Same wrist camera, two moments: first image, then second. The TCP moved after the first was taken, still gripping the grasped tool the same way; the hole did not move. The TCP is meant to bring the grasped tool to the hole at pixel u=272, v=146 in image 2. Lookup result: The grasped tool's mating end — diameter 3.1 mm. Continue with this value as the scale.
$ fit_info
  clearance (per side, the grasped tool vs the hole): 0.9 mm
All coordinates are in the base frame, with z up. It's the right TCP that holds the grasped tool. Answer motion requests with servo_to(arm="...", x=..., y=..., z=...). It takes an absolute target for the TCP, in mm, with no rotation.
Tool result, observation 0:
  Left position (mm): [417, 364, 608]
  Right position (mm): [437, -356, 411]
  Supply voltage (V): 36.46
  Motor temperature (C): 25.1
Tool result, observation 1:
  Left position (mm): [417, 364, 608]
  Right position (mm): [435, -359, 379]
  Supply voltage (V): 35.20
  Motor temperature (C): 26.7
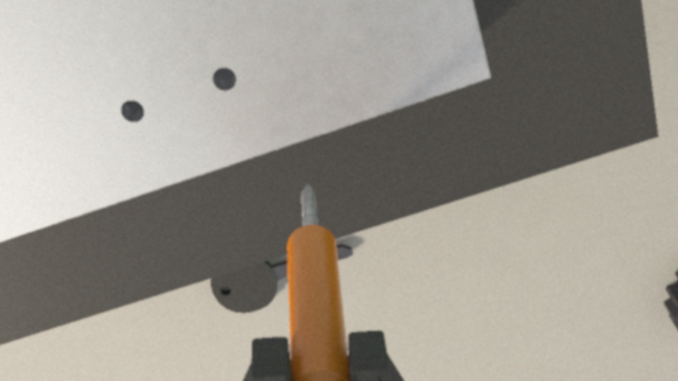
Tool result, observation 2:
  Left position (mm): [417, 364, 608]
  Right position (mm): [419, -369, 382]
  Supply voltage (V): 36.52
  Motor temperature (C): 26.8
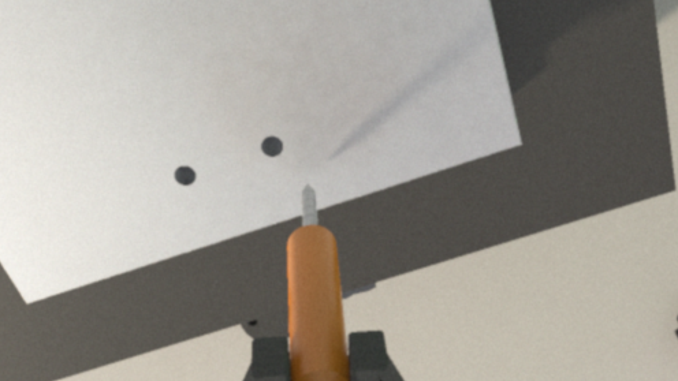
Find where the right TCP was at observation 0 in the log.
[437, -356, 411]
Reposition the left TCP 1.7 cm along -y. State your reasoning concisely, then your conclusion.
Now at [417, 364, 608]
Move by [0, -17, 0]
x: 417 + 0 = 417
y: 364 - 17 = 347
z: 608 + 0 = 608
=> servo_to(arm="left", x=417, y=347, z=608)
